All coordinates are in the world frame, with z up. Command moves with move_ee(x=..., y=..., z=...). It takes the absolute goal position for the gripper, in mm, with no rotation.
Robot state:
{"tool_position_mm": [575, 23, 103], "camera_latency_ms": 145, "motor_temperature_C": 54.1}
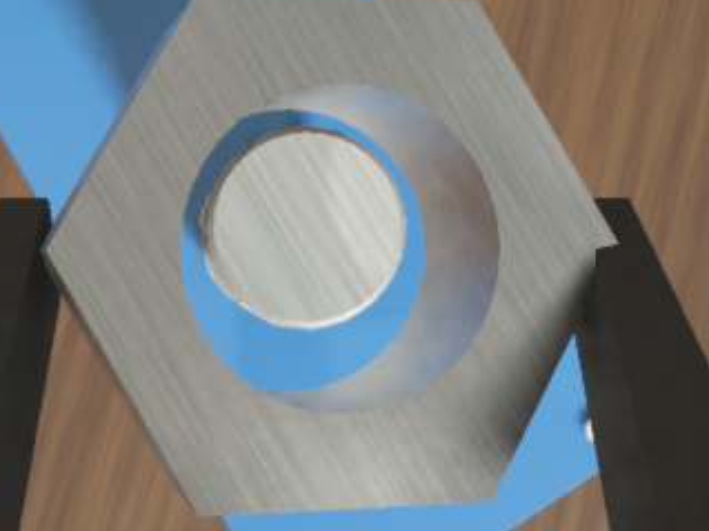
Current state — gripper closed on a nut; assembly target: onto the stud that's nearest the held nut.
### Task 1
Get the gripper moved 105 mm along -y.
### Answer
move_ee(x=575, y=-82, z=103)
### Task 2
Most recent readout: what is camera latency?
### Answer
145 ms
